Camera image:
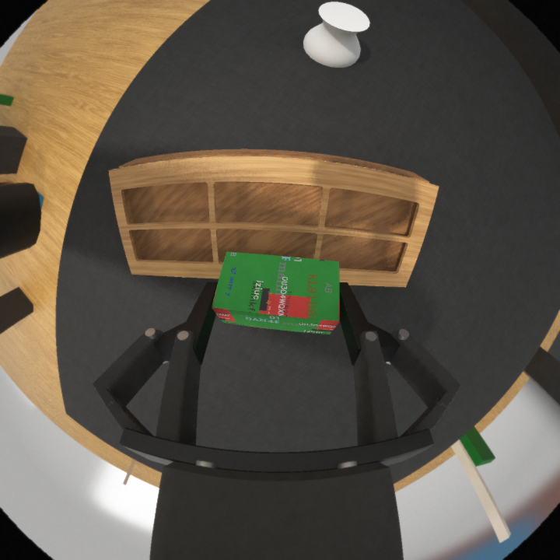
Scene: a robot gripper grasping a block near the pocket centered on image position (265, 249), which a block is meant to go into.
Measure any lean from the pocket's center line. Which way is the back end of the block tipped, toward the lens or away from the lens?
Away from the lens
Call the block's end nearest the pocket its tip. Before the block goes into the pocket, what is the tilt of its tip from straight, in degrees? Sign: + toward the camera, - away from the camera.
+28°
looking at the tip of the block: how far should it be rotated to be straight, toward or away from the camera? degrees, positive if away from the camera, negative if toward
+28°
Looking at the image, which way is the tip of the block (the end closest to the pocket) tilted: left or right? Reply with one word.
right
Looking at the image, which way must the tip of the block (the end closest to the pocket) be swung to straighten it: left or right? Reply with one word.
left
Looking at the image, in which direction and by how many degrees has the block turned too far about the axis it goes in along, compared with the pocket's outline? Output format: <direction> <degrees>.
counterclockwise 3
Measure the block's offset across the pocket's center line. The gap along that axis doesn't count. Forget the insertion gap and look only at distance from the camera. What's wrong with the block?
Too far from the camera.
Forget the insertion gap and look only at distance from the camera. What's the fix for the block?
Move it toward the camera.
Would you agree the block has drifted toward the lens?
No
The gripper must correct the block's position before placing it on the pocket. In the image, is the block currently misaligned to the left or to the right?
To the right
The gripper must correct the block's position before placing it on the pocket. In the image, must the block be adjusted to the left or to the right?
To the left
